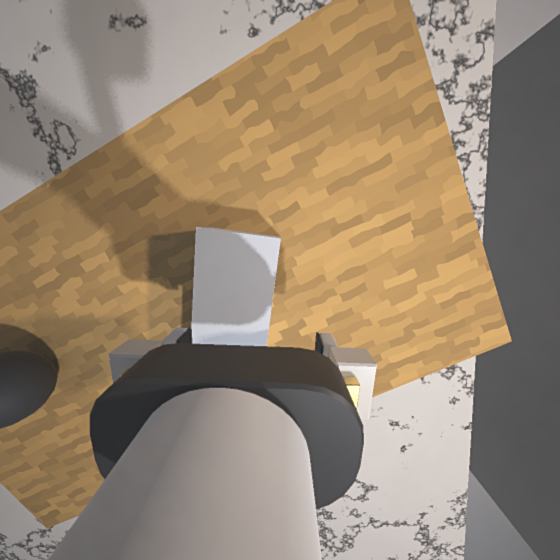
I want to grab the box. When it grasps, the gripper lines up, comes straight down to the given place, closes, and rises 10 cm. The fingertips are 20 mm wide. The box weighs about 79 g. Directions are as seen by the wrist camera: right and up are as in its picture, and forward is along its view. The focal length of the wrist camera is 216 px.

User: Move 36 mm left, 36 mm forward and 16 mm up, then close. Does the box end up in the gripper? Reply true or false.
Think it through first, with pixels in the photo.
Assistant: Open fingertips: (167, 310) and (265, 313)
Their height above the table: 23 mm
Way in: a finger hits the box at (265, 310).
Answer: false

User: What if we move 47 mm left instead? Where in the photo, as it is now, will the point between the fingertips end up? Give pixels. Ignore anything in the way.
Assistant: (183, 343)

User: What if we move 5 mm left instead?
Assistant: (246, 343)

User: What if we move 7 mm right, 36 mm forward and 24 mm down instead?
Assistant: (267, 360)

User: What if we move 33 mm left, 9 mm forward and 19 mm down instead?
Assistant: (209, 366)
